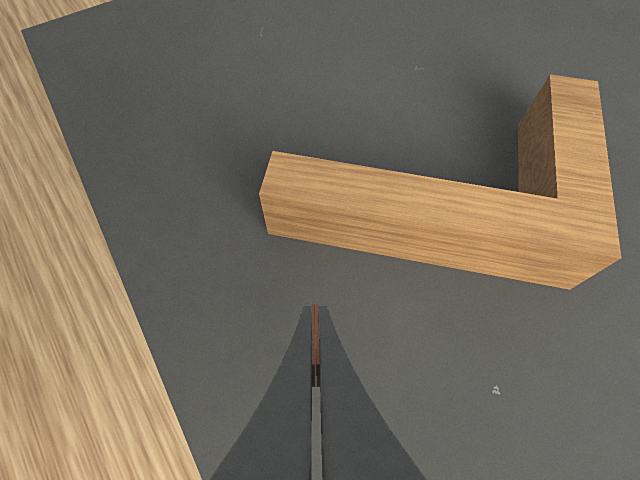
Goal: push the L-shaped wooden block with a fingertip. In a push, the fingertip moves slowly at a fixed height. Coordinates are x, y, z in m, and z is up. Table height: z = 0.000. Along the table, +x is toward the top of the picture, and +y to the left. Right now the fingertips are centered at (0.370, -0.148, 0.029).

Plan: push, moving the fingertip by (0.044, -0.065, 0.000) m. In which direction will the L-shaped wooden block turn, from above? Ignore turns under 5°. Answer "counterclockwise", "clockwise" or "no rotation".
no rotation

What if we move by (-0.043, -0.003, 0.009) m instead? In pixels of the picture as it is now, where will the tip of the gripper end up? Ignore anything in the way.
(323, 458)

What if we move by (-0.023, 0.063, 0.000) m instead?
(113, 385)

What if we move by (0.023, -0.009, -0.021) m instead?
(337, 274)

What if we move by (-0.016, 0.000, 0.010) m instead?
(314, 355)
